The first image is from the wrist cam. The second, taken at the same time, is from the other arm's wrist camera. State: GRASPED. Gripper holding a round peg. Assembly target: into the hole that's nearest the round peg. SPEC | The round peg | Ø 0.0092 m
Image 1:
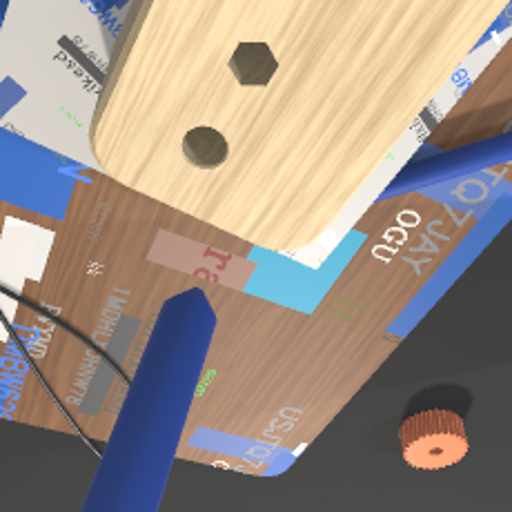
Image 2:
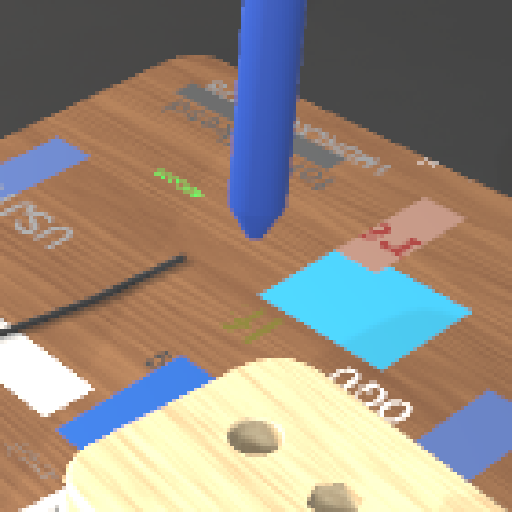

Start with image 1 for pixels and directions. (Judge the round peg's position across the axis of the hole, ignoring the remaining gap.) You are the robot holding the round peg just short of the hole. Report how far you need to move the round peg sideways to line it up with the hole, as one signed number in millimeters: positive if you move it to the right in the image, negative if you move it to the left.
-0.7 mm
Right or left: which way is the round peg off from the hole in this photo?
It's off to the right.
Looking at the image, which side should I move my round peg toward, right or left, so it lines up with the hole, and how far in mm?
Left, 0.7 mm
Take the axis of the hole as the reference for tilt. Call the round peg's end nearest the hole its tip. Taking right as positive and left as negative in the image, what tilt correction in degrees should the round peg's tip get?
-11°
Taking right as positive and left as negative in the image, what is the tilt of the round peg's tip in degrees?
11°
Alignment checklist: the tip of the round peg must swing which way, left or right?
left
